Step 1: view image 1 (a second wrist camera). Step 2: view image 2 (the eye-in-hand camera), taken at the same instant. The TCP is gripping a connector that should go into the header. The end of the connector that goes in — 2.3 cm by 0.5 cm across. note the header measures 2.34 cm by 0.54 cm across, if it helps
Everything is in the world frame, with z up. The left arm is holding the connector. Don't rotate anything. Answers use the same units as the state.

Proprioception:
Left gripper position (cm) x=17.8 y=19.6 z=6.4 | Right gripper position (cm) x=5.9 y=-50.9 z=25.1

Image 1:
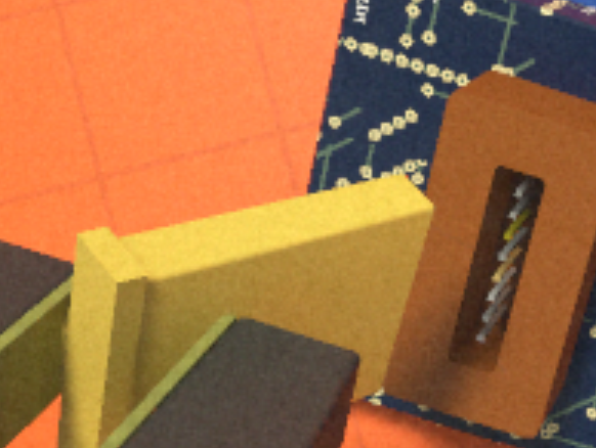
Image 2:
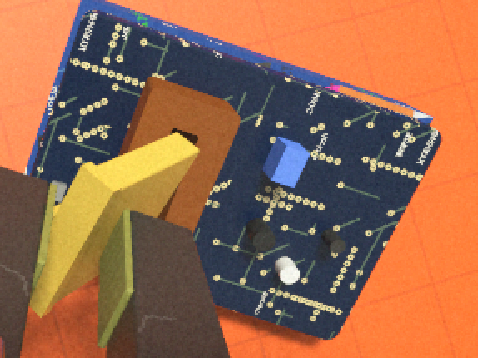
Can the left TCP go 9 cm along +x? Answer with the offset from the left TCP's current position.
x=9.0 y=0.0 z=0.0
